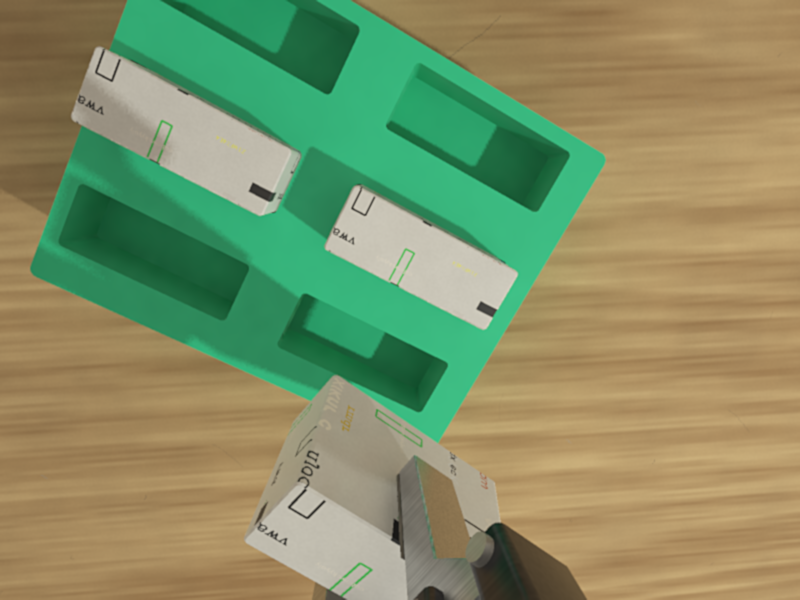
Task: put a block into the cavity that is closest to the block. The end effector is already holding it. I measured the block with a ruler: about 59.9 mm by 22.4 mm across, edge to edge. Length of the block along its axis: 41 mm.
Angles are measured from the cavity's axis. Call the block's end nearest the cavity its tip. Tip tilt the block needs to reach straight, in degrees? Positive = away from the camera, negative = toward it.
+10°
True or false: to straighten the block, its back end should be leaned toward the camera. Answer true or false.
true
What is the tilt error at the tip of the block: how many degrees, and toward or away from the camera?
10° toward the camera
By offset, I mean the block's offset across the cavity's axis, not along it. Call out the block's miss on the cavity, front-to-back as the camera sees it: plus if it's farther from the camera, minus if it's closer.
+15.0 mm
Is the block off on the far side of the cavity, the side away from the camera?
Yes
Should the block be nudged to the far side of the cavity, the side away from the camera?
No
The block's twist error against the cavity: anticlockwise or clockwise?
The twist error is clockwise.
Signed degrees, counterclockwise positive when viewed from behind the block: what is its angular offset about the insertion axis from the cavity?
-10
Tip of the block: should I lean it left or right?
Left.
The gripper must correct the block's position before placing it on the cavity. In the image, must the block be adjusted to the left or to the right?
To the left
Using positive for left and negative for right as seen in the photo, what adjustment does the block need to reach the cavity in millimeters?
+11.3 mm
